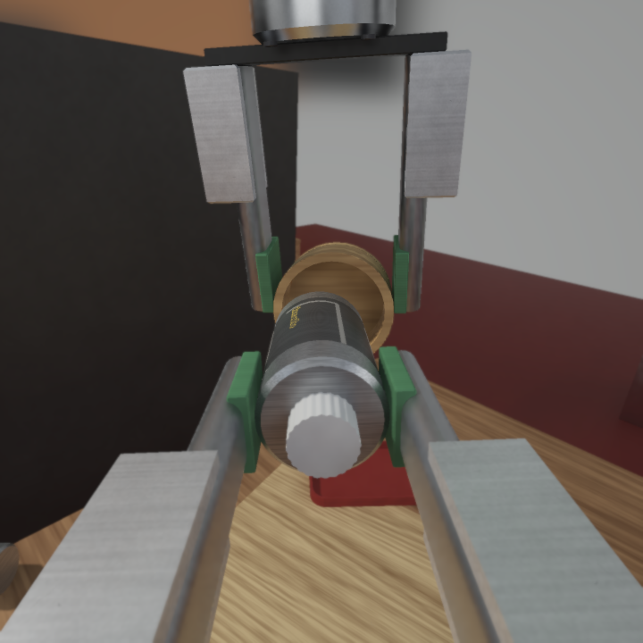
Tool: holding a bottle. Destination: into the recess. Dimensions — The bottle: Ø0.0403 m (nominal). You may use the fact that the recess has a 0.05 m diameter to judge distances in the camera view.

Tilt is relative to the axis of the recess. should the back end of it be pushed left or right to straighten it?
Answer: left
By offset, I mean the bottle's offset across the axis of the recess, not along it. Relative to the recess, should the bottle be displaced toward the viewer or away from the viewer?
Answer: Toward the viewer
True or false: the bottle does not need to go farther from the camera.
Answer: True
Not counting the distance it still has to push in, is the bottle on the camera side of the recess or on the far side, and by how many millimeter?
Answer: On the far side, 5.6 mm.
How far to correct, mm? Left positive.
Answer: -3.1 mm
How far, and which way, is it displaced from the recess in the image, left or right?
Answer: 3.1 mm left
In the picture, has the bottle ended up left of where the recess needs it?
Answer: Yes
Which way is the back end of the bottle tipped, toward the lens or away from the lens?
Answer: Toward the lens
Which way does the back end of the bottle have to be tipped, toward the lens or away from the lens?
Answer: Away from the lens
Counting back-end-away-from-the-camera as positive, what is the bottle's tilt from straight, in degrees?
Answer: -2.6 degrees
